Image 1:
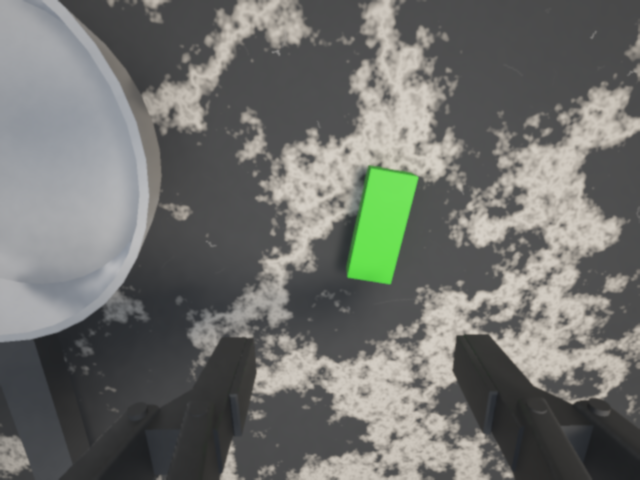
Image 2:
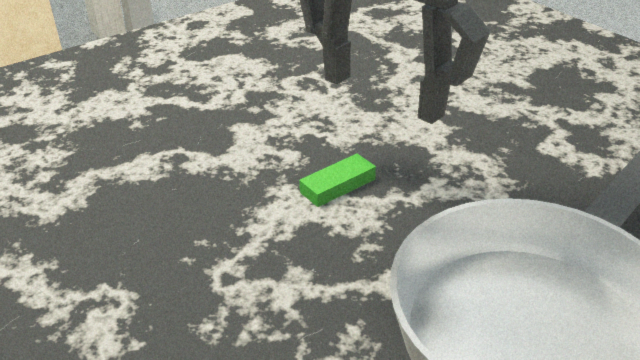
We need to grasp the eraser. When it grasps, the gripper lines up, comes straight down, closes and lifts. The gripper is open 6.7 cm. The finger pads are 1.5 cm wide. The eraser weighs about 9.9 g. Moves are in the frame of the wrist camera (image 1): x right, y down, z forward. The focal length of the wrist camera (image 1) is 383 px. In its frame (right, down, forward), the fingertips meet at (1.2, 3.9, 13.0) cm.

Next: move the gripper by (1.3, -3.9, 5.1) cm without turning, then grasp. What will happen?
It's held firmly, and lifts cleanly.

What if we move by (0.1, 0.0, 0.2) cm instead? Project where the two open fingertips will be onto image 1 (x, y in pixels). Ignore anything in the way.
(259, 353) and (454, 350)

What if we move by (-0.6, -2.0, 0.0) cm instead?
(239, 294) and (436, 292)

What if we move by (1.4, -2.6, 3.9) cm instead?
(302, 269) and (455, 267)

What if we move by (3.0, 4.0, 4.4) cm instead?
(338, 413) and (486, 412)

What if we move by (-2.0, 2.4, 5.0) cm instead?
(231, 373) and (373, 371)

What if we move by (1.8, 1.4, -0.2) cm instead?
(308, 398) and (509, 396)

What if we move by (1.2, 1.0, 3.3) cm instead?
(297, 354) and (455, 353)
